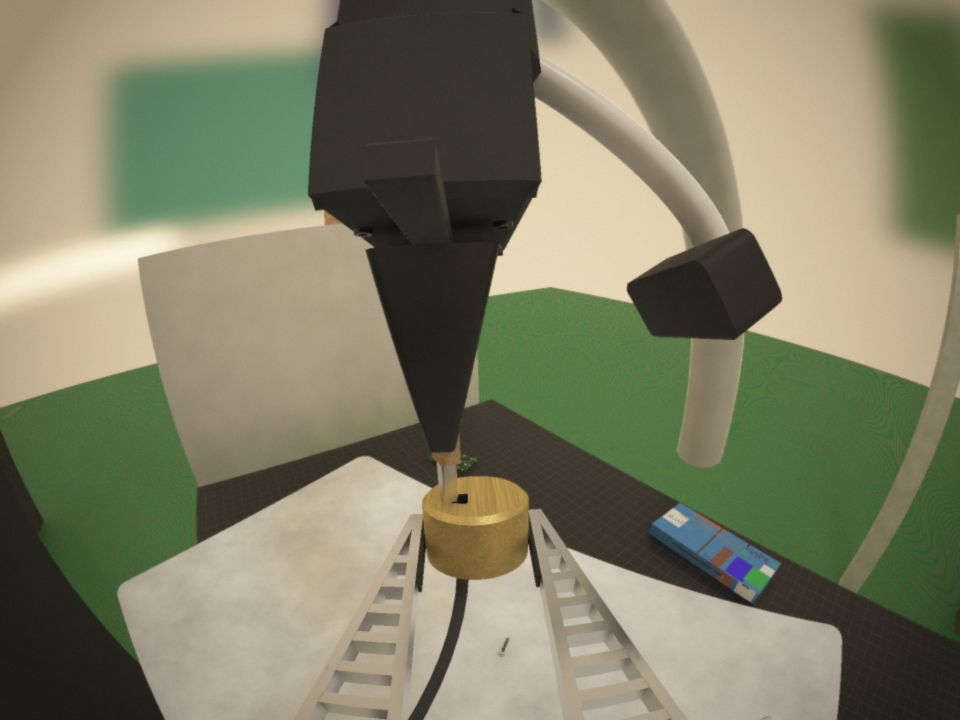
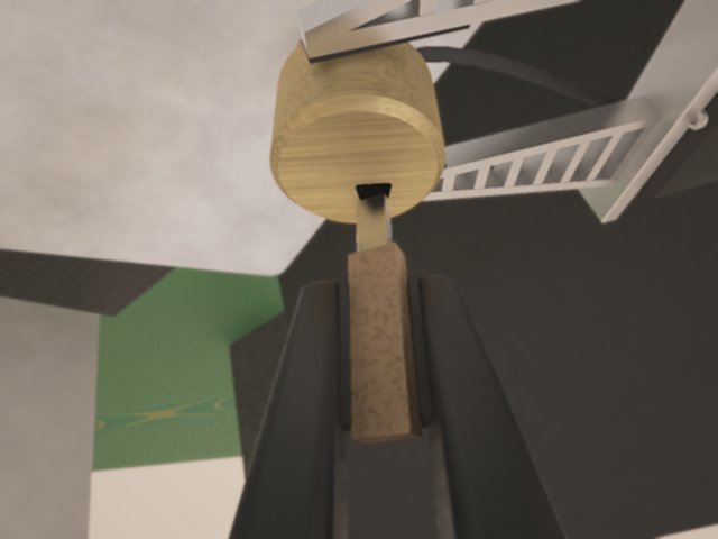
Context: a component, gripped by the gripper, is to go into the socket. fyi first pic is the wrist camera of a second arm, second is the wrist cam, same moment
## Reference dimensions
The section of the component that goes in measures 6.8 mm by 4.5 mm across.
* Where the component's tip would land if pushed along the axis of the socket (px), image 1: [448, 499]
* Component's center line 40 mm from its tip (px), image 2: [384, 394]
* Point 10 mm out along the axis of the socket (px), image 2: [376, 231]
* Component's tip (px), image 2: [373, 203]
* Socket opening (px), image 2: [373, 191]
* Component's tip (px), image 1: [448, 498]
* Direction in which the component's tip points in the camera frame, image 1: [0.04, 0.99, 0.11]
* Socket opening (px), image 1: [459, 498]

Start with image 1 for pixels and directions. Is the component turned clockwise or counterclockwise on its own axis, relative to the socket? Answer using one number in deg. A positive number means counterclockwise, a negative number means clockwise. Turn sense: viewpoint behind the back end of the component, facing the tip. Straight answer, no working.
22

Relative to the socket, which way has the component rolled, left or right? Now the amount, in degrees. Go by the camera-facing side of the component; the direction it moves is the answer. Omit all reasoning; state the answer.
Right, 22°
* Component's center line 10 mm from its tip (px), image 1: [446, 469]
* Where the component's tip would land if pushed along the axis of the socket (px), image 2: [373, 202]
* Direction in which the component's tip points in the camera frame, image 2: [-0.04, -0.87, 0.50]

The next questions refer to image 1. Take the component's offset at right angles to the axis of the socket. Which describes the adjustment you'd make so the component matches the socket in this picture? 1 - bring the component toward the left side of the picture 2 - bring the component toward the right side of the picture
2

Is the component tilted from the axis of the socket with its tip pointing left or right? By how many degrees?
0°

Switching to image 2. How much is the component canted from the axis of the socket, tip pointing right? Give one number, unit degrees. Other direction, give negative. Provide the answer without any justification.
0
